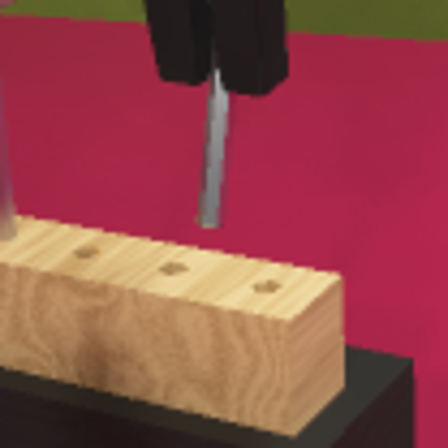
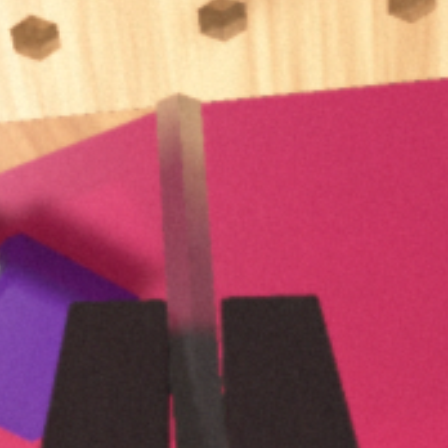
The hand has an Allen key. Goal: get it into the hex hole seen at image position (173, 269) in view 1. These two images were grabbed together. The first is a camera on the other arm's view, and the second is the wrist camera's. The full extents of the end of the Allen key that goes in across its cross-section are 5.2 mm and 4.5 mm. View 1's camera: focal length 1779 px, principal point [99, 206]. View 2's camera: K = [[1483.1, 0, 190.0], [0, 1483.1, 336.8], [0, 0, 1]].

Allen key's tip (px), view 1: [210, 226]
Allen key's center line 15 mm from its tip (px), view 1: [217, 146]
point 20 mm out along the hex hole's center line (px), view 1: [167, 169]
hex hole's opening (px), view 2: [222, 19]
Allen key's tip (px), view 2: [178, 106]
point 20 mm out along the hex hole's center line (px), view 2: [232, 132]
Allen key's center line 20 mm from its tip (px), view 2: [188, 269]
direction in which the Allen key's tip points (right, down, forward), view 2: [-0.05, -0.86, 0.50]
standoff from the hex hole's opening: 8 mm
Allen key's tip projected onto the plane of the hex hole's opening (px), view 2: [176, 66]
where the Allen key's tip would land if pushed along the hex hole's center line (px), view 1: [212, 263]
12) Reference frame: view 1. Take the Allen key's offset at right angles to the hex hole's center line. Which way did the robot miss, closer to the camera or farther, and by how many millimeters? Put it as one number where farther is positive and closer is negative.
+2 mm
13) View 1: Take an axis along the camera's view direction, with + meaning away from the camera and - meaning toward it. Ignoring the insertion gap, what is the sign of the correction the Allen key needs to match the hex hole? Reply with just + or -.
-
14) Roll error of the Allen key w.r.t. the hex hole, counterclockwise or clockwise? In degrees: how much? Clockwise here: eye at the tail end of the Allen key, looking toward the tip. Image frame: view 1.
4 degrees clockwise
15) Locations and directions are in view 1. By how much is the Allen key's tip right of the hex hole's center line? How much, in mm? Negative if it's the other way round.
7
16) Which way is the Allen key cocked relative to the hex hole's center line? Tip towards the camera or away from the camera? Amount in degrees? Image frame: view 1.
14 degrees towards
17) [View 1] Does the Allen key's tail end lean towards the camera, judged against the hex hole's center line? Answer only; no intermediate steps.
no
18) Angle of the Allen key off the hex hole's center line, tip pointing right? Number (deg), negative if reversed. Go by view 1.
-9
